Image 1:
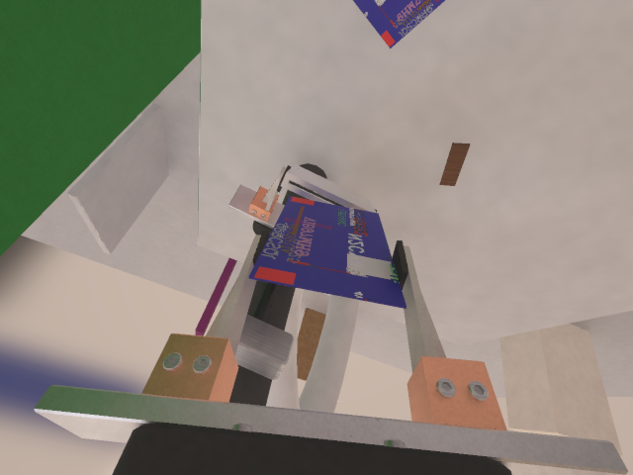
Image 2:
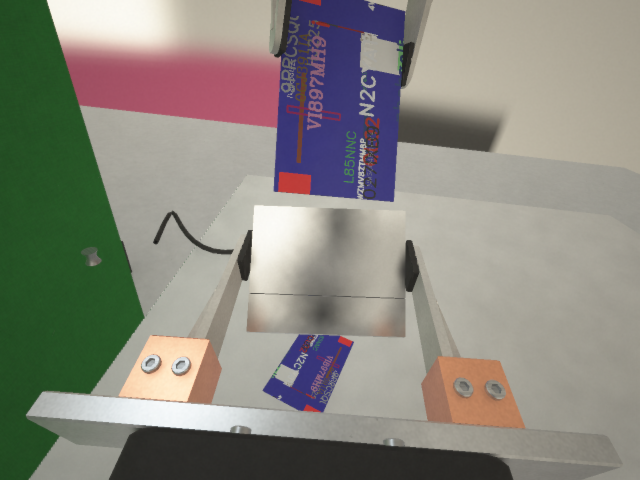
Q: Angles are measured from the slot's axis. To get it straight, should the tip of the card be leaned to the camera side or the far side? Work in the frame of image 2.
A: Lean it 7° to the camera side.
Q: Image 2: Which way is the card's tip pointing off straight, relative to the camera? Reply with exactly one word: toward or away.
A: away
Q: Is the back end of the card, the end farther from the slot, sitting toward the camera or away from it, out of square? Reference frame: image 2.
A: Toward the camera
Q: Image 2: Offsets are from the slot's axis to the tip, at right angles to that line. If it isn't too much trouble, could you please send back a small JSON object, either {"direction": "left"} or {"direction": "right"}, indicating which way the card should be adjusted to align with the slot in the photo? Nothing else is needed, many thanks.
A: {"direction": "left"}
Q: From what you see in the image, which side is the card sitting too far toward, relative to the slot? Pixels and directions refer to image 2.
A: The right
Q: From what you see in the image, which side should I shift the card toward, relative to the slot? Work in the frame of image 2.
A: The left
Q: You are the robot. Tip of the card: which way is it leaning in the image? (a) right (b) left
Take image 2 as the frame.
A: b
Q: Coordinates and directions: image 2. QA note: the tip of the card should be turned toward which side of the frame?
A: Right
